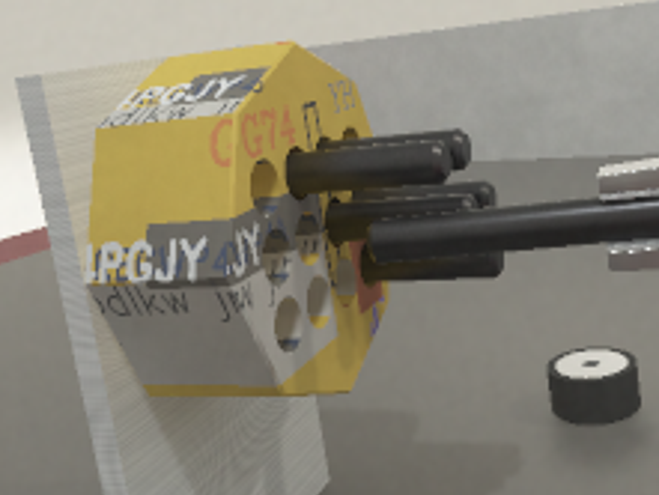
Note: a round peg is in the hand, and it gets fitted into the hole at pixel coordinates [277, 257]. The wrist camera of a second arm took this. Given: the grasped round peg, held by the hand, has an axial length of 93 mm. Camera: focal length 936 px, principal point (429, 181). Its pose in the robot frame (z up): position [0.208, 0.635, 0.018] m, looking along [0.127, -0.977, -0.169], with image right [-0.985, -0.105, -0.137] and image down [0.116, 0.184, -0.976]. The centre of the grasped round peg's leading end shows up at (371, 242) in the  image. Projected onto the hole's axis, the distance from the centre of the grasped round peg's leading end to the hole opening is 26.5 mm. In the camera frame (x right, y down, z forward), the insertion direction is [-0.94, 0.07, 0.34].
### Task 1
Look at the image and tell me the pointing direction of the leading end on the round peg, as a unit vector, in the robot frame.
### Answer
[0.99, -0.10, -0.01]
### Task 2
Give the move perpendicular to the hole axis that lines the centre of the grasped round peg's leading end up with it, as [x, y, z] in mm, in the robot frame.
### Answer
[2.6, 11.4, -0.2]
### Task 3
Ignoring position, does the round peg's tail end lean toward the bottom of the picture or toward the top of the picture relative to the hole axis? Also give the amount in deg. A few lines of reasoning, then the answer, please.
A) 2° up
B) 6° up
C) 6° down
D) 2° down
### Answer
Leading end at (371, 242)
50 mm back along its center line: (533, 226)
If it were straight, that would be at (530, 233)
The difference has a component of 7.1 px toward the top of the picture
At about 3.45 px/mm, that's 7.1 / 3.45 = 2.1 mm
Its tail end leans asin(2.1 / 50) = 2° that way, so its leading end points toward the bottom of the picture
So: A
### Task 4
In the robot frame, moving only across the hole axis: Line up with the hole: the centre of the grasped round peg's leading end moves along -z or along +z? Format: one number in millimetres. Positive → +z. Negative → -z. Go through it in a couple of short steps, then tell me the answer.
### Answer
Move toward the bottom of the picture ≈ 3.1 mm, along [0.06, 0.24, -0.97]
Move to the far side ≈ -11.2 mm, along [-0.22, -0.94, -0.25]
z: 3.1 × -0.97 + -11.2 × -0.25 = -0.2 mm
So: -0.2
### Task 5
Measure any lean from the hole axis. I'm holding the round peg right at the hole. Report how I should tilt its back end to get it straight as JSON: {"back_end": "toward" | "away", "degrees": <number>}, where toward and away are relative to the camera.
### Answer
{"back_end": "toward", "degrees": 7}
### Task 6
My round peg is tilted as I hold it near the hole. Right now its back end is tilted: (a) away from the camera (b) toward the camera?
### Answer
a
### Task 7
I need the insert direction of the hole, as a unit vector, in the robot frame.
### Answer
[0.97, -0.22, 0.00]
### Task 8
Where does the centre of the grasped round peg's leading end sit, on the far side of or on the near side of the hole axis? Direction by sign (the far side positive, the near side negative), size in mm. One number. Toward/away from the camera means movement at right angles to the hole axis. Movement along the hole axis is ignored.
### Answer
11.2
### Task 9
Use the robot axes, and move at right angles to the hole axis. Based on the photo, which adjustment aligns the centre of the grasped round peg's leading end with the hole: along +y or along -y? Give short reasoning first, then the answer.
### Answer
Move toward the bottom of the picture ≈ 3.1 mm, along [0.06, 0.24, -0.97]
Move to the far side ≈ -11.2 mm, along [-0.22, -0.94, -0.25]
y: 3.1 × 0.24 + -11.2 × -0.94 = 11.3 mm
So: +y
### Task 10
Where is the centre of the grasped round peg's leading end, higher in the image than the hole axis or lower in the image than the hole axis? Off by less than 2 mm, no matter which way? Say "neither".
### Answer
Higher
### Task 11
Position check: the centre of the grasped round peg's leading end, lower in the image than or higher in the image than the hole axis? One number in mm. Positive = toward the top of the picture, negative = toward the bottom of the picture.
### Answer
3.1
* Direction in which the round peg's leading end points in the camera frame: [-0.97, 0.11, 0.23]
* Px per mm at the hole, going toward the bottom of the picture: 3.3
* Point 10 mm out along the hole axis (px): (306, 255)
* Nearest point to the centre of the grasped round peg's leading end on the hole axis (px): (356, 253)
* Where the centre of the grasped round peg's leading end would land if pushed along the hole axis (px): (294, 246)
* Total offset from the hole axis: 11.7 mm
